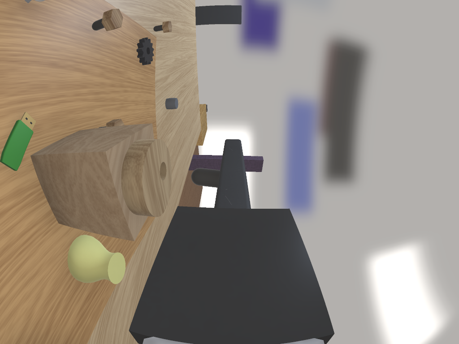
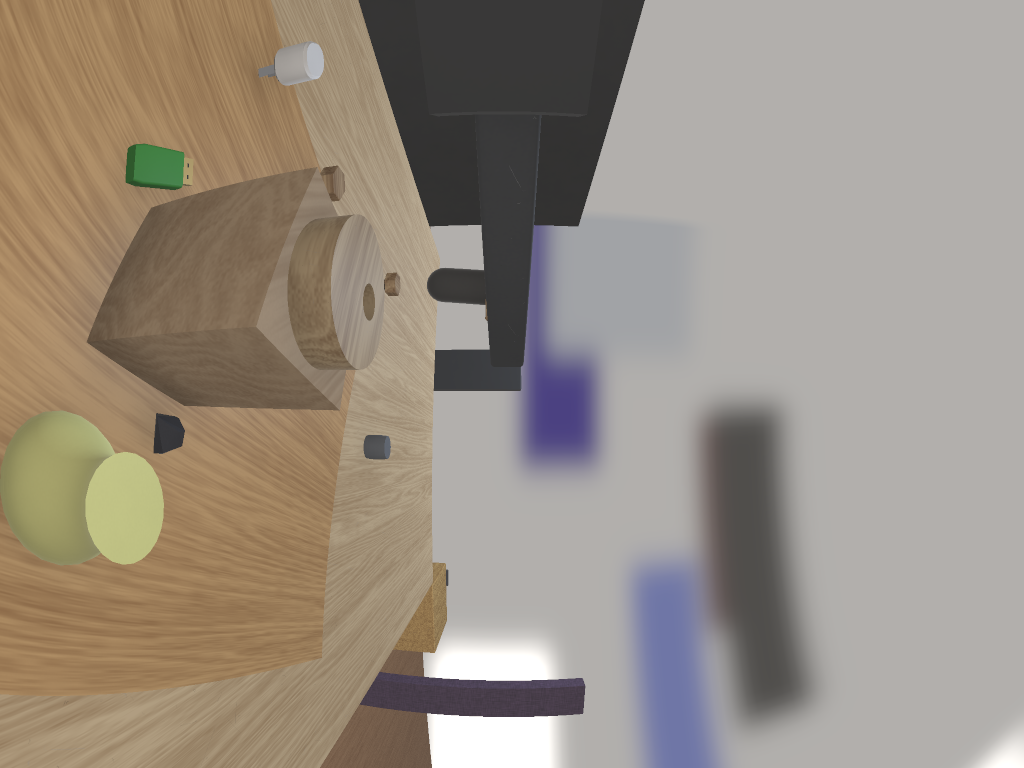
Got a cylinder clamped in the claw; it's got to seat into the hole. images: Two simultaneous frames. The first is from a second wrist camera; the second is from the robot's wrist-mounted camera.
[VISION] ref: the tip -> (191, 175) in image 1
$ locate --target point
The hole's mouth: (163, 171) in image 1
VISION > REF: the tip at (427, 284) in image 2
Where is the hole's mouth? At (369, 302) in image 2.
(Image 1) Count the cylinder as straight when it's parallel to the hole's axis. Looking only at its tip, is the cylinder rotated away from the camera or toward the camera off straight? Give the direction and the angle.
Toward the camera, 3°

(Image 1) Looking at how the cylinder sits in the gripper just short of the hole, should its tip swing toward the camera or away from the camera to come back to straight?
Its tip should swing 3° away from the camera.

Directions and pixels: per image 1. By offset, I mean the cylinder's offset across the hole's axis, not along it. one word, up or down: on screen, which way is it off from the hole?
down

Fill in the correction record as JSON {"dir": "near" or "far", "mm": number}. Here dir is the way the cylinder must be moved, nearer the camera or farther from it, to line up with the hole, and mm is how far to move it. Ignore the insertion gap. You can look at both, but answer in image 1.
{"dir": "far", "mm": 8}

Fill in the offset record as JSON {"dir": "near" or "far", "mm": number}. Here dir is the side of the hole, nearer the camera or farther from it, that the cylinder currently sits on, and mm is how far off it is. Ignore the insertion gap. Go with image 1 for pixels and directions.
{"dir": "near", "mm": 8}
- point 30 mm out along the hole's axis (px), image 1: (199, 172)
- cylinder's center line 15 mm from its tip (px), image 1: (211, 178)
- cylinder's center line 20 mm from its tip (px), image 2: (480, 287)
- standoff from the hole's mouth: 25 mm
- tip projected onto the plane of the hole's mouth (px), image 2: (363, 286)
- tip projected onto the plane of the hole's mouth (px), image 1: (159, 174)

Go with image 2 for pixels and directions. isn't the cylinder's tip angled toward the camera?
no
